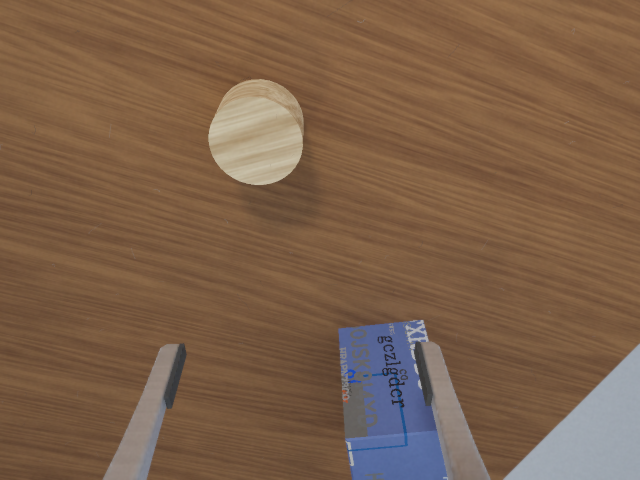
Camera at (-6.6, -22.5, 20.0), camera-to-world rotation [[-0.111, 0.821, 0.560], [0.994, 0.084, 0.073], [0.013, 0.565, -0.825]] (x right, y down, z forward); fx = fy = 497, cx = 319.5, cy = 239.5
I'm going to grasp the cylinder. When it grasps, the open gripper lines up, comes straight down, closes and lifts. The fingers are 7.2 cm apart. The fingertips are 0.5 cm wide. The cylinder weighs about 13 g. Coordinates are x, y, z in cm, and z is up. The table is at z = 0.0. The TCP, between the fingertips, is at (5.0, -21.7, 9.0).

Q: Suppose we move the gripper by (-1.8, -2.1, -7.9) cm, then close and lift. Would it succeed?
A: No

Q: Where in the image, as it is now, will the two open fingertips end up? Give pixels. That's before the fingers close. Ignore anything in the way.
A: (174, 176) and (344, 175)

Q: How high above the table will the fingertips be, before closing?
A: 1.0 cm
